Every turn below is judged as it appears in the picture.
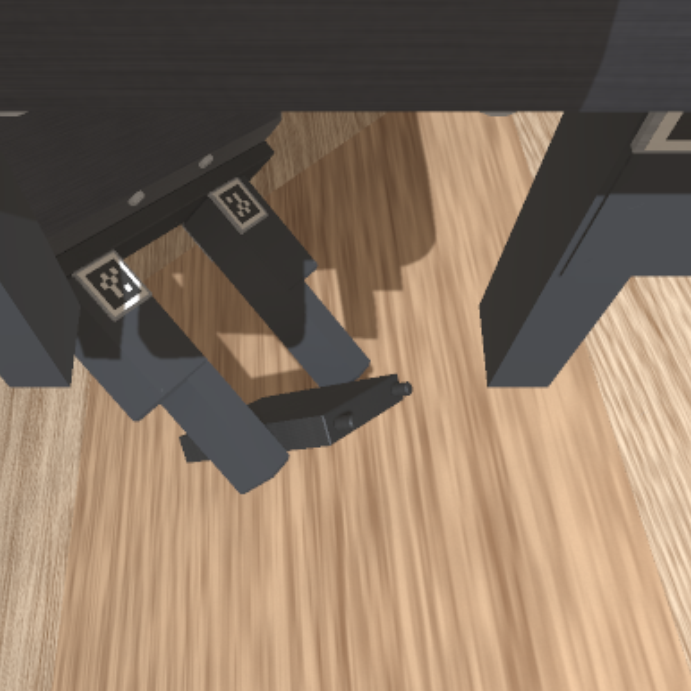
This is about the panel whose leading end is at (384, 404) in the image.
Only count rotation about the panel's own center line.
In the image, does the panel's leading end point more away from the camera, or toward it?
toward
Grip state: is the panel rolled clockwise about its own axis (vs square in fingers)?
yes
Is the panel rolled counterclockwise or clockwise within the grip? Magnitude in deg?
clockwise, 14.9°
